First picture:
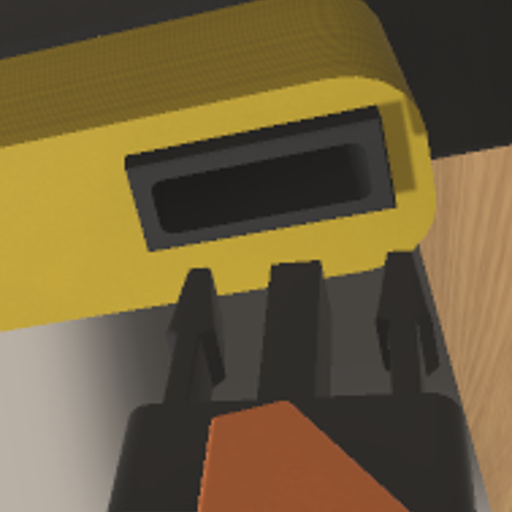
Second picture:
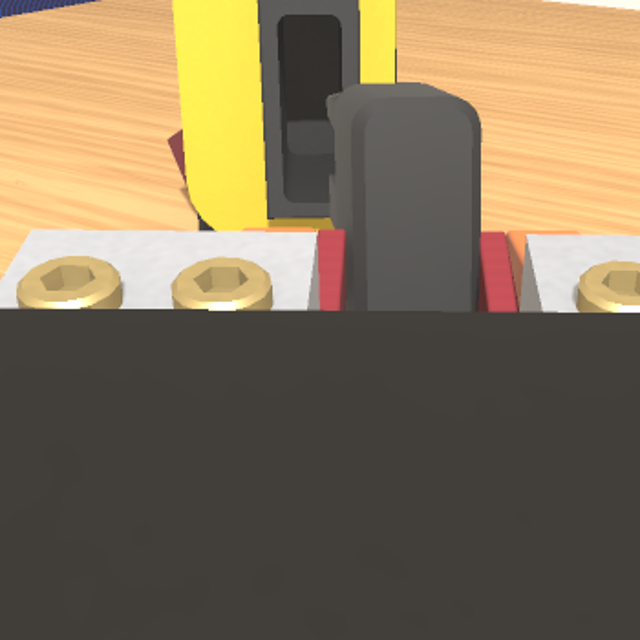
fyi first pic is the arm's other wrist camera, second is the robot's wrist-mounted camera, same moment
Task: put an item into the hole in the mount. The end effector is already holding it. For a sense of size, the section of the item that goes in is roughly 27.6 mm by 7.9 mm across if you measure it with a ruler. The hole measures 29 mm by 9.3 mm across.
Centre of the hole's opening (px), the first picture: [259, 189]
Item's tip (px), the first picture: [301, 288]
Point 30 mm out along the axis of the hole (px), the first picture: [287, 325]
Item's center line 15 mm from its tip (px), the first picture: [296, 367]
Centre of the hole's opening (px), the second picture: [311, 112]
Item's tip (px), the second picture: [361, 195]
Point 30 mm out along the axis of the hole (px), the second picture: [310, 173]
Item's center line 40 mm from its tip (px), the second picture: [412, 275]
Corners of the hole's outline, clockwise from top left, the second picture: [276, 14], [341, 14], [344, 202], [284, 203]
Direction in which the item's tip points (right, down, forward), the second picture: [-0.17, -0.25, 0.95]
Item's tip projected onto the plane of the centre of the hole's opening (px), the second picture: [352, 127]
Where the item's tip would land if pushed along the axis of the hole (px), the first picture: [270, 149]
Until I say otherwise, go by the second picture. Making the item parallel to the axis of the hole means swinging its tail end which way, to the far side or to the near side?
Far side
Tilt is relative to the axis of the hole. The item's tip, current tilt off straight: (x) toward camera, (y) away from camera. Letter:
y
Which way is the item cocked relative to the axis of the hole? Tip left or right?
Left
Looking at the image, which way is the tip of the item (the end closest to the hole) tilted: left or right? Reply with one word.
left
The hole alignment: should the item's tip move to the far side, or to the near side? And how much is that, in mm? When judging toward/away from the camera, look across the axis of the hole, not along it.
Near side, 3 mm
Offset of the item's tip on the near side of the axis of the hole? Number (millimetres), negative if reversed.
-3
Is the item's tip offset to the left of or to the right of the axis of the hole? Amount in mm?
Right, 6 mm
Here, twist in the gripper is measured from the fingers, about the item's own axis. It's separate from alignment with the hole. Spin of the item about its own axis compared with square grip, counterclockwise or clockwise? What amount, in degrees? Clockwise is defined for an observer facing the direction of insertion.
Counterclockwise, 1 deg
